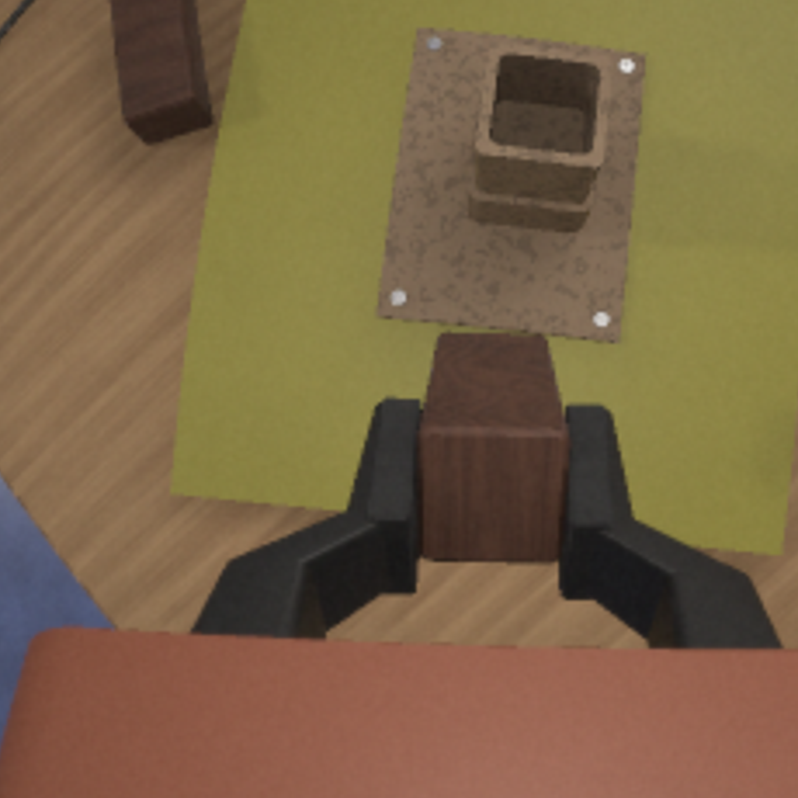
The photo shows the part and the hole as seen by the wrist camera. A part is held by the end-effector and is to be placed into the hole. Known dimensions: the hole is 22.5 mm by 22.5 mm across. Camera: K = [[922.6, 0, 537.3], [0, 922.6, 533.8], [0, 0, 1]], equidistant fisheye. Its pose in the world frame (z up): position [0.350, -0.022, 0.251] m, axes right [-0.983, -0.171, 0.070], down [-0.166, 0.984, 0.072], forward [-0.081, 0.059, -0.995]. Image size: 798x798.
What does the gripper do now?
Tilt the part's top 23.2 degrees up in the image, pivoting on its tip. Twist it 4.4 degrees clockwise, as seen from its top. Shift the part 11.7 mm right and 63.7 mm up in the image. Then push it straight in.
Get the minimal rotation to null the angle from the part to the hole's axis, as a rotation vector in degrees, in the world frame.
[23, 3, 0]
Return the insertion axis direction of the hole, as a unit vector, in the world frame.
[0.00, 0.00, -1.00]
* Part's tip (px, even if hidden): [490, 385]
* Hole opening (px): [545, 103]
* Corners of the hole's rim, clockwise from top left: [500, 52], [601, 65], [592, 156], [487, 144]
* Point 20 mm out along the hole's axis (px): [553, 65]
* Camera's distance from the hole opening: 20.8 cm
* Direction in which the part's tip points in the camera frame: [-0.05, -0.46, 0.89]
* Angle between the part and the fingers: 26.2 degrees
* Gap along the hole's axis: 10.1 mm
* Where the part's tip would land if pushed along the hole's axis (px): [489, 389]
